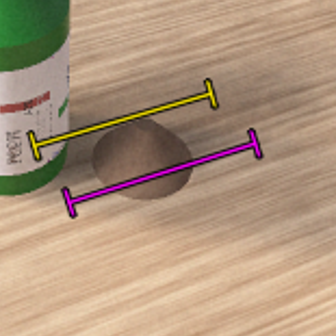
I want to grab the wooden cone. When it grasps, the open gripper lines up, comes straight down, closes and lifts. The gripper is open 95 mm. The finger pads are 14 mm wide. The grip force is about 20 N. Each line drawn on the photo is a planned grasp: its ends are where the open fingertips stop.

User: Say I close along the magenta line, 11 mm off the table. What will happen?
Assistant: It slips out as the fingers close.
